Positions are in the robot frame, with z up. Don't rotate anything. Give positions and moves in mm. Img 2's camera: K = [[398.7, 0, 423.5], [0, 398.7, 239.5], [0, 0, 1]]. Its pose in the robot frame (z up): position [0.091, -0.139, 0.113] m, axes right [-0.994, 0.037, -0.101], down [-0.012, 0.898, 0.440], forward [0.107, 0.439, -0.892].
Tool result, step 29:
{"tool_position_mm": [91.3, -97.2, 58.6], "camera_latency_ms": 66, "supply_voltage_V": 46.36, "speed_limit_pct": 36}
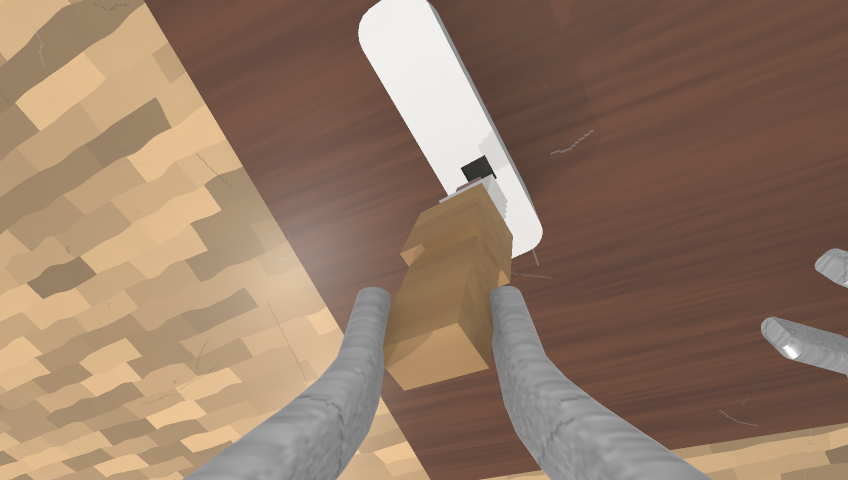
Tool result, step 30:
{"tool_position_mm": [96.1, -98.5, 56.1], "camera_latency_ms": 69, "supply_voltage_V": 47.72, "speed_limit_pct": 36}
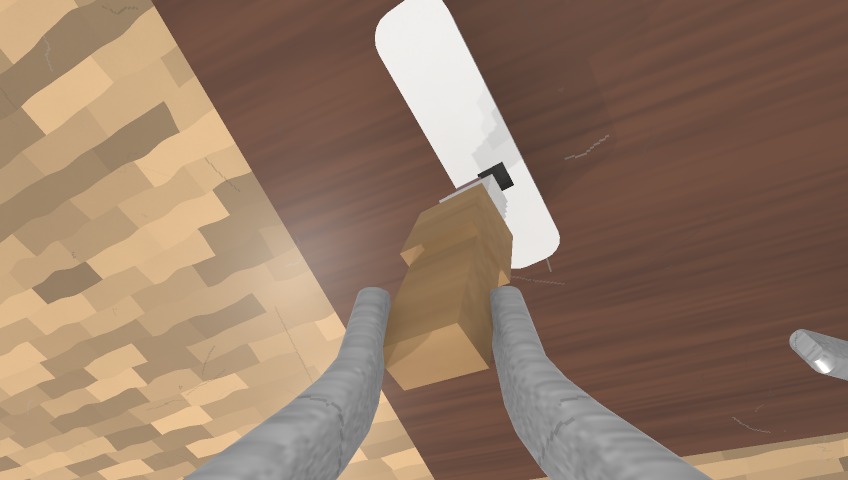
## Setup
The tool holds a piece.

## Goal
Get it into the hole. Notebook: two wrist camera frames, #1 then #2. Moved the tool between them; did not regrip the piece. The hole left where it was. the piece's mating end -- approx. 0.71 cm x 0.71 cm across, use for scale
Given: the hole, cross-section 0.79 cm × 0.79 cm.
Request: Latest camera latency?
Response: 69 ms

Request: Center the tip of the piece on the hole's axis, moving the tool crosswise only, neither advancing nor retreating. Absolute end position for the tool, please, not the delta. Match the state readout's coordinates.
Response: [90.1, -99.4, 56.1]
